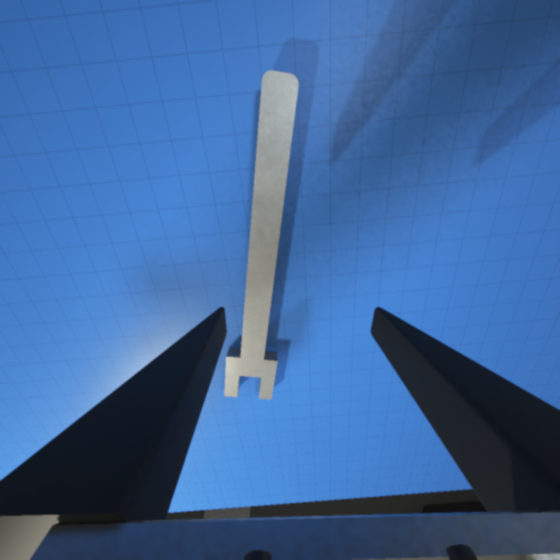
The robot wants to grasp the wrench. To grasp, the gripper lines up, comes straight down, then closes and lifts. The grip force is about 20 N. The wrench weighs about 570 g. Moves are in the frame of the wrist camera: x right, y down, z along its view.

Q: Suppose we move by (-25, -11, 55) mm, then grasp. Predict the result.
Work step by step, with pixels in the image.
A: Open fingertips: (211, 294) and (313, 294)
Their height above the table: 7 mm
Way in: clear.
The fingers overlap it by 5 mm from their tips.
Width at the pads: 22 mm
Once gripped, the pads press on it about 5° from head-on.
Weight: about 570 g
Center of mass: (259, 289), 4 mm horizontally from the middle of where it's gripped
The pads can hold that.
Answer: It's held firmly, and lifts cleanly.
